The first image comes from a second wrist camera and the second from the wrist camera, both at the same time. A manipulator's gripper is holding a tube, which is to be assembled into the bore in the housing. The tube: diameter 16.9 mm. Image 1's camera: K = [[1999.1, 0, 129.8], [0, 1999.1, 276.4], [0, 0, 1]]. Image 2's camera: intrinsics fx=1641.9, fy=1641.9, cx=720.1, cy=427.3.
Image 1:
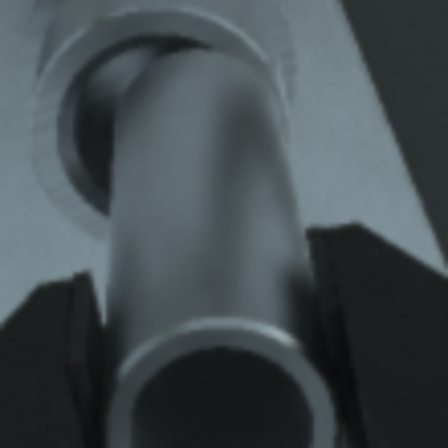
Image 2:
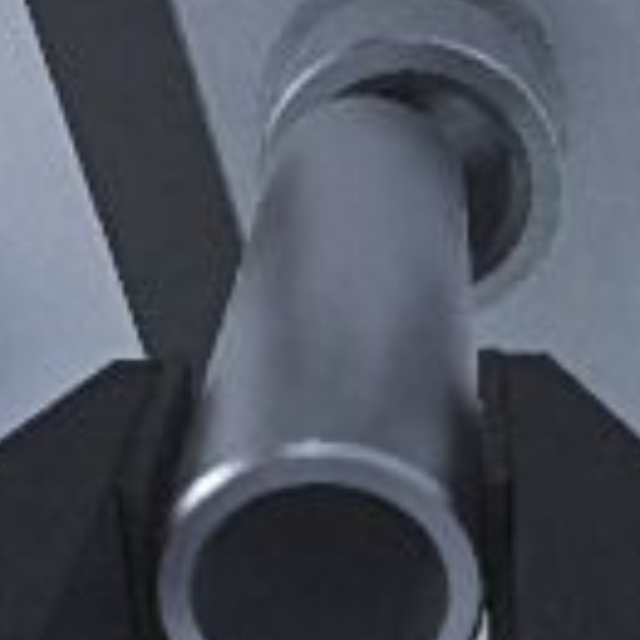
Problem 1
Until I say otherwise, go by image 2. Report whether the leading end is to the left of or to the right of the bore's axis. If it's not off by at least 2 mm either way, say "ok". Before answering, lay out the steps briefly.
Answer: Leading end at [368, 190], bore at [413, 188]
Gap along the axis ≈ 1.1 mm
Pushed straight in, it lands at [368, 187]
Its miss has a component of 45.5 px left
Scale that way ≈ 11.55 px/mm
Offset = 45.5 / 11.55 = 3.9 mm
So: left
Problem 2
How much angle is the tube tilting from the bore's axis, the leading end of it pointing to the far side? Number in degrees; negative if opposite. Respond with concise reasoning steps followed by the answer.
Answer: If it were straight, the tube would be seen about 17° from end-on
It's seen about 17° from end-on
Its rear end leans 17 - 17 = 0°
So: 0
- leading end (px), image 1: [197, 130]
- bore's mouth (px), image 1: [159, 134]
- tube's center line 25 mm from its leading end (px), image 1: [204, 215]
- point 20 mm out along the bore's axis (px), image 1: [160, 200]
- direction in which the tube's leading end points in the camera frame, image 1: [0.01, -0.37, 0.93]
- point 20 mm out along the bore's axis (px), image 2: [411, 264]
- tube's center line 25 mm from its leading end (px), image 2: [356, 291]
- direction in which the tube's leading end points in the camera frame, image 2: [-0.16, -0.43, 0.89]
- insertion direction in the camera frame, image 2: [-0.16, -0.43, 0.89]
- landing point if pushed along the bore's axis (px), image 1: [197, 127]
